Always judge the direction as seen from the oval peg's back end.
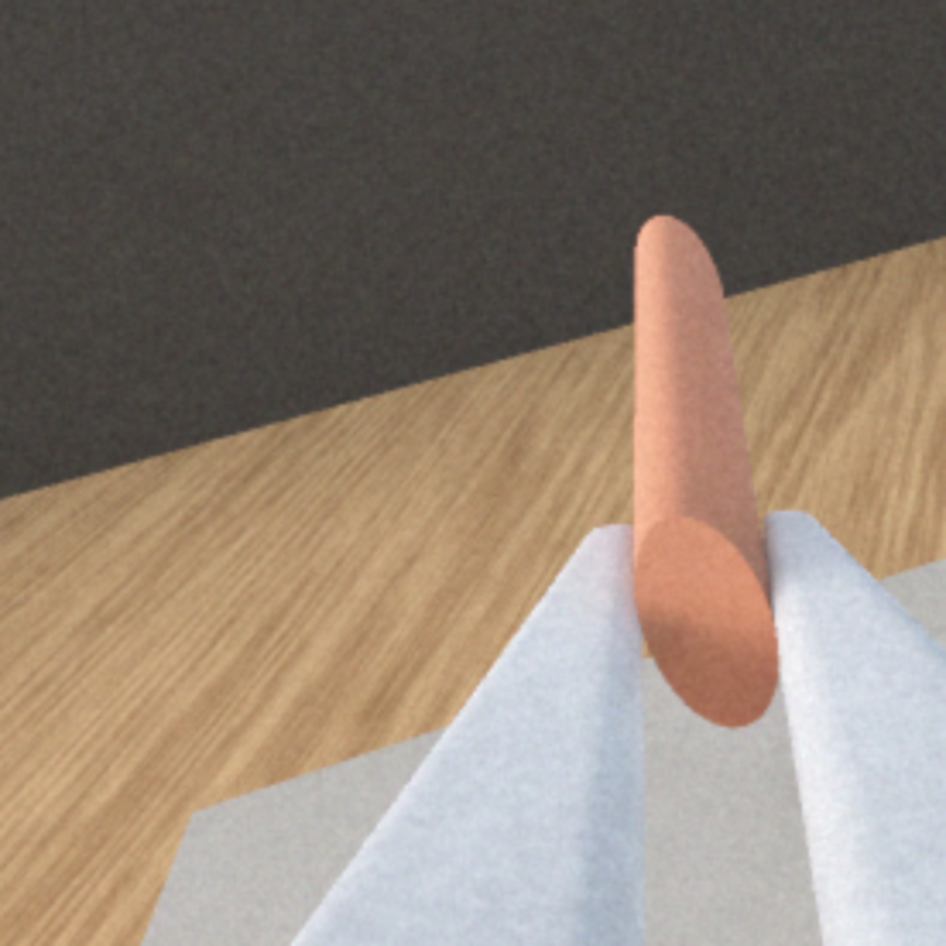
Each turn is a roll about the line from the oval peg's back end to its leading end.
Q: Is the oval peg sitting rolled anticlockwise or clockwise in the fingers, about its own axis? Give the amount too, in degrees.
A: 14° anticlockwise

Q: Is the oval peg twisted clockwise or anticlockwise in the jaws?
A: anticlockwise
